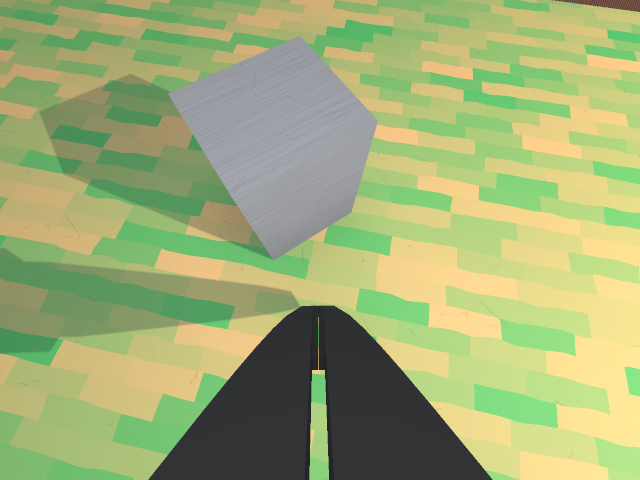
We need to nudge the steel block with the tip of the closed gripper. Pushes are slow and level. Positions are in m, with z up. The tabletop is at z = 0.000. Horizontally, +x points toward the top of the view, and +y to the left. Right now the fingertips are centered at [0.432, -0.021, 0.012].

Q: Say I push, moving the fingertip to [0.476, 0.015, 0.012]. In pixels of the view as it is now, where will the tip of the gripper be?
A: [252, 228]

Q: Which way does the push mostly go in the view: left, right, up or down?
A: up

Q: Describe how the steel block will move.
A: It slides, and turns clockwise by about 25° (seen from above).
